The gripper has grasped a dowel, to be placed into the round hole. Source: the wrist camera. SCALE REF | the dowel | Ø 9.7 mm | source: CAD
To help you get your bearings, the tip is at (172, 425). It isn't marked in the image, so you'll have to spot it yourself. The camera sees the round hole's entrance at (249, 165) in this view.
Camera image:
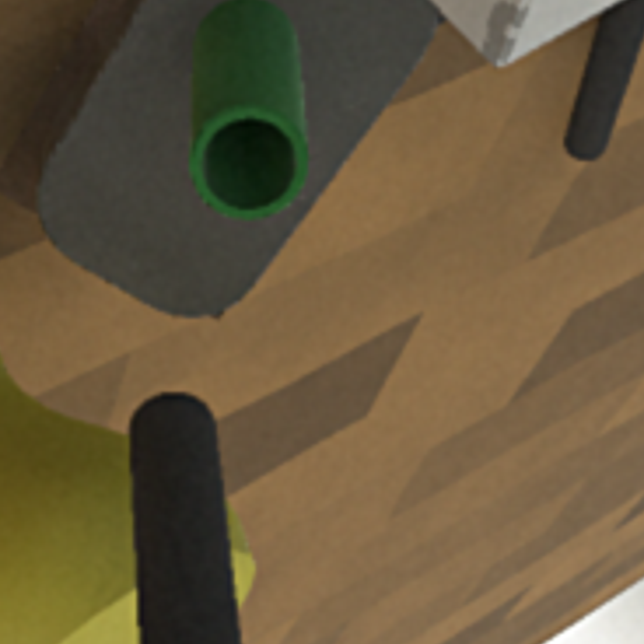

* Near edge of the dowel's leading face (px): (171, 393)
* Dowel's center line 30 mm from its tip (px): (186, 597)
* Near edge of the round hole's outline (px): (250, 117)
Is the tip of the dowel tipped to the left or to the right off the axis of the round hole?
Left
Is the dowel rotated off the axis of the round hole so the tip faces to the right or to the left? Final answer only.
Left
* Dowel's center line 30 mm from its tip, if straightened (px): (166, 600)
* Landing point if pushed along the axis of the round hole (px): (176, 312)
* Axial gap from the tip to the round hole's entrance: 24.3 mm
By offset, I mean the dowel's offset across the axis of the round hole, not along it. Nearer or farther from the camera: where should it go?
nearer
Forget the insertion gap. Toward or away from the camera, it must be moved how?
Toward the camera
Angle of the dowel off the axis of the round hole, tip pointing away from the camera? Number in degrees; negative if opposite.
0
